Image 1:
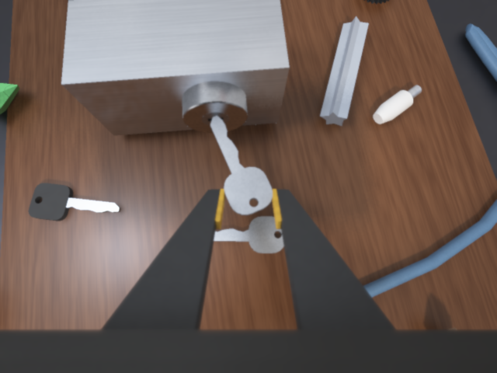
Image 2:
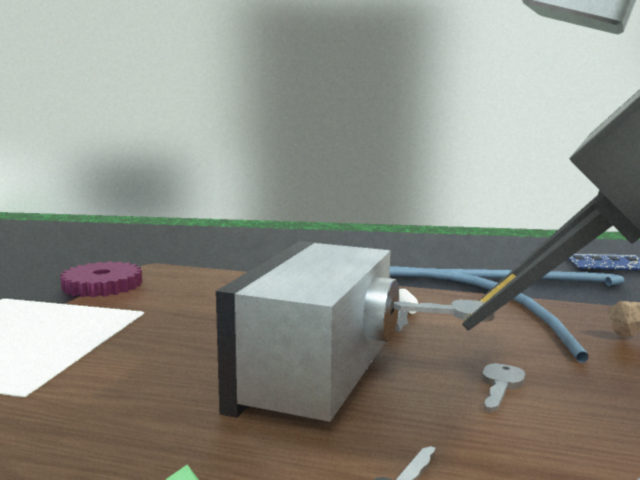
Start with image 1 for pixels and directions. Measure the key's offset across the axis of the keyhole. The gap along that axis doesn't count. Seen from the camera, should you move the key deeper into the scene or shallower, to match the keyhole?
Deeper
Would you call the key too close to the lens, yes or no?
Yes
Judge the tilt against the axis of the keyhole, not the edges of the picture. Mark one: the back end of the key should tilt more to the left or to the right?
left
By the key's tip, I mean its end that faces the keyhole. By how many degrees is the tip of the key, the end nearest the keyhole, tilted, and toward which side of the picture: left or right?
19.1° to the left
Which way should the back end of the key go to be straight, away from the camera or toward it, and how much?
Toward the camera, 1.7 degrees.
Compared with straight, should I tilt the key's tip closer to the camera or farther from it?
Farther from the camera.
